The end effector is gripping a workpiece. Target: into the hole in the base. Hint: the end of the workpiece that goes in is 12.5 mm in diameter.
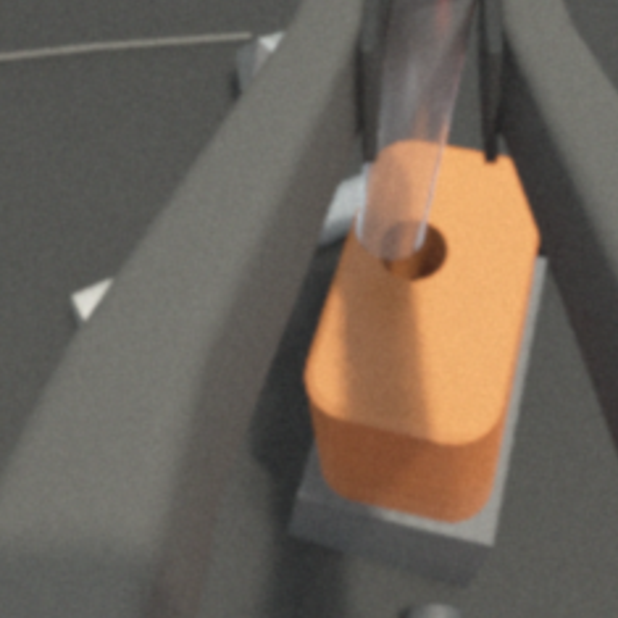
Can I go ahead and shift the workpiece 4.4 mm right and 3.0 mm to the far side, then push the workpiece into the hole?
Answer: Not yet. Tilt the workpiece's tail end 6.7 degrees left, pivoting on its tip. Then make that move, and slide it straight in.
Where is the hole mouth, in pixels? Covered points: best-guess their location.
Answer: [413, 249]
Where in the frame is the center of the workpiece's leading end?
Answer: [389, 232]
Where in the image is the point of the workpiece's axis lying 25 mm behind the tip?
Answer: [403, 154]
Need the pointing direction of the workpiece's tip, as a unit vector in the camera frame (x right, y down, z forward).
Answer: [-0.11, 0.65, 0.75]
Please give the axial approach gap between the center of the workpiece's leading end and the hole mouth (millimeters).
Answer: 11.3
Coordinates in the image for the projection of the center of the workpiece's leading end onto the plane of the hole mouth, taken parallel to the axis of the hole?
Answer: [390, 263]
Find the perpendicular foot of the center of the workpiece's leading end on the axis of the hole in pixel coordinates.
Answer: [412, 218]
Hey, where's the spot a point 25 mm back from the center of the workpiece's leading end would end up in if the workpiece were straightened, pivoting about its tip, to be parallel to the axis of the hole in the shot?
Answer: [386, 154]
